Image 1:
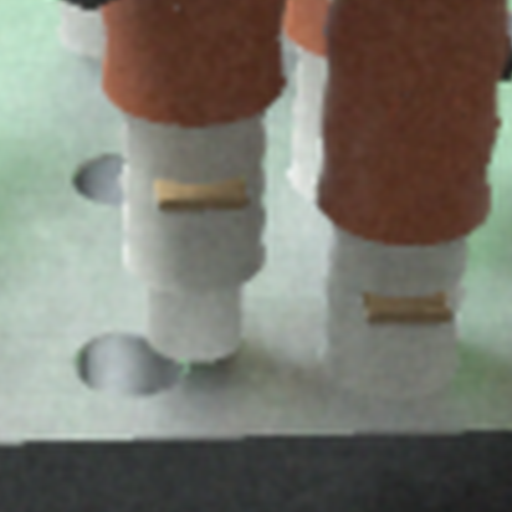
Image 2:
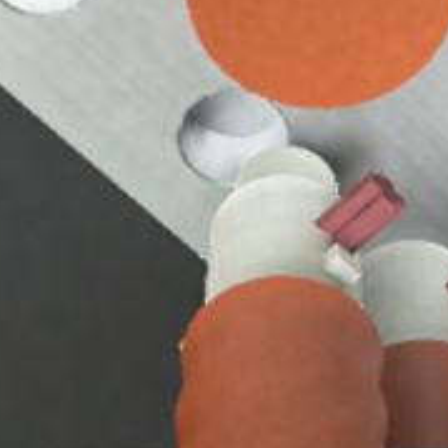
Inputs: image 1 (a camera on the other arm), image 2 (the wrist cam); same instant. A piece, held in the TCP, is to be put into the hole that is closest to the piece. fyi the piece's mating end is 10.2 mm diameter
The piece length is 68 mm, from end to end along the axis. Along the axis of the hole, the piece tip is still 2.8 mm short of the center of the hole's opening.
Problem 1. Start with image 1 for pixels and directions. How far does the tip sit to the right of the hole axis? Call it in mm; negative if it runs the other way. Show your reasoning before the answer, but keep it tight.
Tip at [195, 333], hole at [130, 362]
Gap along the axis ≈ 2.8 mm
Pushed straight in, it lands at [194, 356]
Its miss has a component of 63.8 px right
Scale that way ≈ 9.98 px/mm
Offset = 63.8 / 9.98 = 6.4 mm
So: +6.4
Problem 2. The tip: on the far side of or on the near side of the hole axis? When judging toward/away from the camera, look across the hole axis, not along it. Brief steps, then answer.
Image 1: tip at [195, 333], hole at [130, 362]
Image 2: tip at [285, 188], hole at [233, 138]
Let g be the gap along the axis, d the offset away from image 1's camera, and s the offset to the right in image 1
s ≈ 6.4 mm
In image 1 it looks 2.9 mm out along the axis: 0.8 g + 0.6 d - 0.01 s = 2.9
In image 2 it looks 4.6 mm out along the axis: 0.49 g - 0.61 d + 0.62 s = 4.6
Solving: g = 2.8 mm, d = 1.2 mm
So: Far side
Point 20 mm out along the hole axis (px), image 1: [129, 192]
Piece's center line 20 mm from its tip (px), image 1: [194, 160]
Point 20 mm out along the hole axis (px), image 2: [228, 250]
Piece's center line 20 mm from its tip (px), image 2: [283, 303]
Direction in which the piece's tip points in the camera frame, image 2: [0.01, -0.46, 0.89]
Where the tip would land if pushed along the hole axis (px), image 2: [285, 173]
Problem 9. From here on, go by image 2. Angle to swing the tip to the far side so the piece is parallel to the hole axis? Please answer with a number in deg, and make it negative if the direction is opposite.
-1
